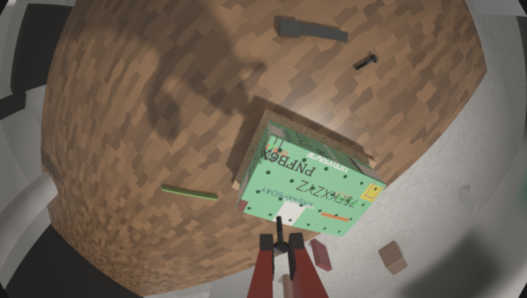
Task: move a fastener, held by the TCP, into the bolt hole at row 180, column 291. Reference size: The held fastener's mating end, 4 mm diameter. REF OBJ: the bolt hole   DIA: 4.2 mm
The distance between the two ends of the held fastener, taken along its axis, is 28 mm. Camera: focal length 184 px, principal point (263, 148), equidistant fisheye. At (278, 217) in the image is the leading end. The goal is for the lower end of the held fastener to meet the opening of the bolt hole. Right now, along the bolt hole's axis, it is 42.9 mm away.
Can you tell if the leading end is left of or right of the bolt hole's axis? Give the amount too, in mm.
left, 14.4 mm
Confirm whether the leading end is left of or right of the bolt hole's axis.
left
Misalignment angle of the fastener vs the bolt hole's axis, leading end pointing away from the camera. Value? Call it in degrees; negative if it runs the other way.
+2.6
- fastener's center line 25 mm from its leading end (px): (280, 245)
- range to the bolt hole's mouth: 16.4 cm
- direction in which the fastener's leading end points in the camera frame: [0.01, -0.38, 0.92]
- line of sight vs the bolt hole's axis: 35.9°
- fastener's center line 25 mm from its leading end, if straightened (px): (281, 246)
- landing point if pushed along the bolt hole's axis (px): (275, 182)
